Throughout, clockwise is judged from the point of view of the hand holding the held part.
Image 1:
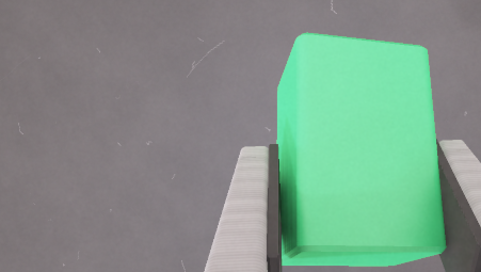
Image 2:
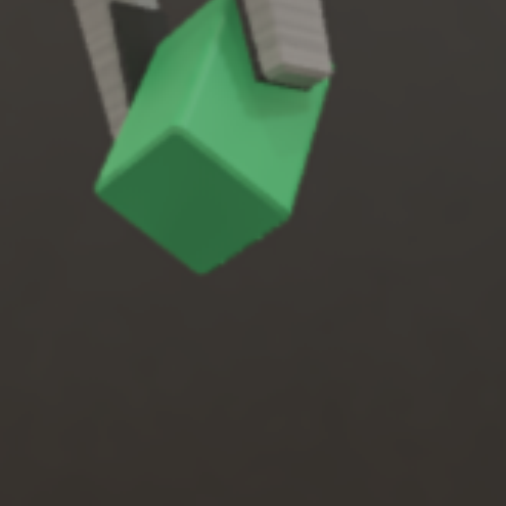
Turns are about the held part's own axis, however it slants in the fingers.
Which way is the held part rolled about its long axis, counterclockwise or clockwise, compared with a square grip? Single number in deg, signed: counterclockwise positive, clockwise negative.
-10.4
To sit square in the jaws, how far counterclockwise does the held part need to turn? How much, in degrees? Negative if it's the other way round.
10.4
